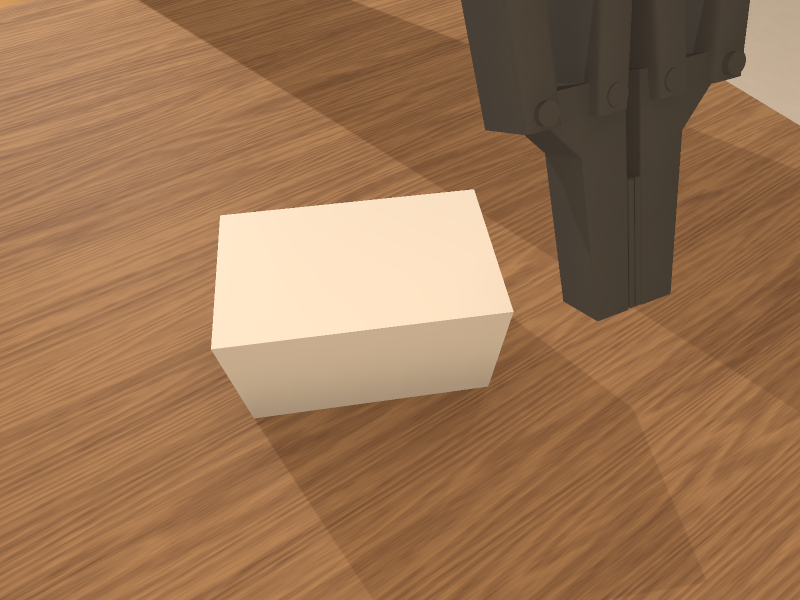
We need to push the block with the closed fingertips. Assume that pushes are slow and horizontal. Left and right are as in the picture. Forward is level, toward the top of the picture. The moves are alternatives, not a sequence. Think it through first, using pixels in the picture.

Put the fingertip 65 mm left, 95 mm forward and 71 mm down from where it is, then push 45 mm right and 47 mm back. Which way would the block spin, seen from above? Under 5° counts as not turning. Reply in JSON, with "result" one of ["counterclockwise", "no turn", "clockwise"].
Center of mass: (361, 306)
Path: (374, 214) to (478, 298)
Looking along the push, its line passes 45 mm left of the center of mass.
Pushing on the left turns it clockwise.
Answer: {"result": "clockwise"}

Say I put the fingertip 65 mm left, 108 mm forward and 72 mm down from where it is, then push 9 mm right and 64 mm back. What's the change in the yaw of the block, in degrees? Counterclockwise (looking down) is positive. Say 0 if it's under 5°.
Center of mass: (361, 306)
Path: (376, 195) to (395, 307)
Looking along the push, its line passes 14 mm left of the center of mass.
Pushing on the left turns it clockwise.
Answer: -10

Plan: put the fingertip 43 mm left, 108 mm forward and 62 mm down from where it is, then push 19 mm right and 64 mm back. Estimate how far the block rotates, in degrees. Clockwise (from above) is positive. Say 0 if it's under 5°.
Center of mass: (361, 306)
Path: (420, 182) to (472, 295)
Looking along the push, its line passes 44 mm left of the center of mass.
Pushing on the left turns it clockwise.
Answer: 24

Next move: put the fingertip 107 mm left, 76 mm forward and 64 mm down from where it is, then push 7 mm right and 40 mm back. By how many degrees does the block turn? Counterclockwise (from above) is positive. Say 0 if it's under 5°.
Center of mass: (361, 306)
Path: (276, 235) to (281, 313)
Looking along the push, its line passes 31 mm right of the center of mass.
Pushing on the right turns it counterclockwise.
Answer: 21

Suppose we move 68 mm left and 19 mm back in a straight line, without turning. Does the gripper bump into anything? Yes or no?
Path of the gripper's tip: (615, 297) to (333, 364)
Height above the table: 78 mm to 78 mm
Nothing is in the way.
Answer: No

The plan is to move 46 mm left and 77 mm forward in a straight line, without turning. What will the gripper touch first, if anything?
Path of the gripper's tip: (615, 297) to (420, 106)
Height above the table: 78 mm to 78 mm
Nothing is in the way.
Answer: Nothing
